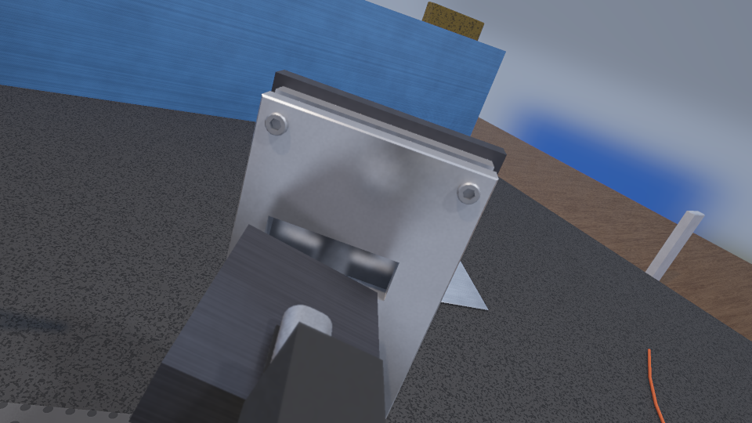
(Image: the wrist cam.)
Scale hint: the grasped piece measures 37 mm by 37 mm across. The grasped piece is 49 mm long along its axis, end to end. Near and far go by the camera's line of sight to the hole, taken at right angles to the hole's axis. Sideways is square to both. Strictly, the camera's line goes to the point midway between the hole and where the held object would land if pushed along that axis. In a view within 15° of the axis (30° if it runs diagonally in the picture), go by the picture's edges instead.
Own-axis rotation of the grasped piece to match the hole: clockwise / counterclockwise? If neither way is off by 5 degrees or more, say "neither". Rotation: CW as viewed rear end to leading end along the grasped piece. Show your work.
Across its leading end, its midline runs from x=216, y=280 to x=341, y=342
Matched to the hole, that would run from x=211, y=293 to x=348, y=329
So it's rolled about 14° clockwise
Answer: counterclockwise

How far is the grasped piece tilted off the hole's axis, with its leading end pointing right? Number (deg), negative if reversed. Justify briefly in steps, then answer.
Leading end at x=281, y=312
10 mm back along its center line: x=273, y=335
If it were straight, that would be at x=267, y=336
The difference has a component of 5.3 px right
At about 4.1 px/mm, that's 5.3 / 4.1 = 1.3 mm
Its rear end leans asin(1.3 / 10) = 7° that way, so its leading end points left
Answer: -7

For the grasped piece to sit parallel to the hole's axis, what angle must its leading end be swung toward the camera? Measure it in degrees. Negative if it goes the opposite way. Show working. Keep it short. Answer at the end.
Leading end at x=281, y=312
10 mm back along its center line: x=273, y=335
If it were straight, that would be at x=267, y=336
The difference has a component of 2.4 px toward the camera
At about 3.19 px/mm, that's 2.4 / 3.19 = 0.8 mm
Its rear end leans asin(0.8 / 10) = 5° that way, so its leading end points away from the camera
Answer: 5
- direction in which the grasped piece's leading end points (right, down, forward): [-0.01, -0.37, 0.93]
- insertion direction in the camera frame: [0.13, -0.37, 0.92]
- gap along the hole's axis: 10.2 mm
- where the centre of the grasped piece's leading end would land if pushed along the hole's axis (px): x=292, y=291
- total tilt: 9 degrees
